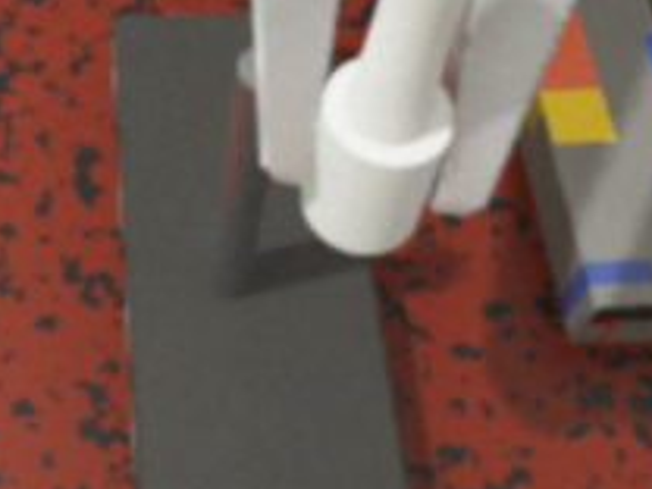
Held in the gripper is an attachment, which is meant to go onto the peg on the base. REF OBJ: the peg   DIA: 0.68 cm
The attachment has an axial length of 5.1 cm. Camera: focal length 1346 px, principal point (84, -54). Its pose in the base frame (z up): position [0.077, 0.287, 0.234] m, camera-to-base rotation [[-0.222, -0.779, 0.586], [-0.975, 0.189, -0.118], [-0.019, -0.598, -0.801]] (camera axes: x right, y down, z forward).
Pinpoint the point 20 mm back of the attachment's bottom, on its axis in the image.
(389, 107)
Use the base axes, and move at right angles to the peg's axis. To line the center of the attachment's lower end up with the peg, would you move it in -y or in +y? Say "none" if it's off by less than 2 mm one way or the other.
+y
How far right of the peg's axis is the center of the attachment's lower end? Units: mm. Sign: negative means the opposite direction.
15
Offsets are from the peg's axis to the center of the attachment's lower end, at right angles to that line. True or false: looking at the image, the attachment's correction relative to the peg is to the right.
False
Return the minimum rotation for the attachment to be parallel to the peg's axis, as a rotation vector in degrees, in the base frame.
[-1, -2, 0]
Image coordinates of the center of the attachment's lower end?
(359, 202)
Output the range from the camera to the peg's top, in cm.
17.4 cm
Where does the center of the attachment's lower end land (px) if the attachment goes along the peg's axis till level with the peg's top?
(351, 226)
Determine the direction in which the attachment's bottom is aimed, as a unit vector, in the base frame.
[-0.04, 0.02, -1.00]
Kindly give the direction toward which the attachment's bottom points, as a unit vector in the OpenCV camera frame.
[0.01, 0.63, 0.77]
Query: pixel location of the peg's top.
(264, 68)
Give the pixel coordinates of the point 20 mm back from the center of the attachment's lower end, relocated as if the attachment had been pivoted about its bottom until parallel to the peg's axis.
(387, 115)
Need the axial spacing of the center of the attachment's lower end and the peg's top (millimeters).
6
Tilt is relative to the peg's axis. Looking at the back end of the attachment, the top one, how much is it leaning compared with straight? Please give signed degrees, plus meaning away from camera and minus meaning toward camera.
+2.7°
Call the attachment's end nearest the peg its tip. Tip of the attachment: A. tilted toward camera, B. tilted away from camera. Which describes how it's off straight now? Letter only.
A
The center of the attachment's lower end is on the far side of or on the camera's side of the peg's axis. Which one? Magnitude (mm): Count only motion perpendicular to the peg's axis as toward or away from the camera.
18 mm to the camera's side
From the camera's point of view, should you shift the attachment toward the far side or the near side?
The far side
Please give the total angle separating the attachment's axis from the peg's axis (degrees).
2.7
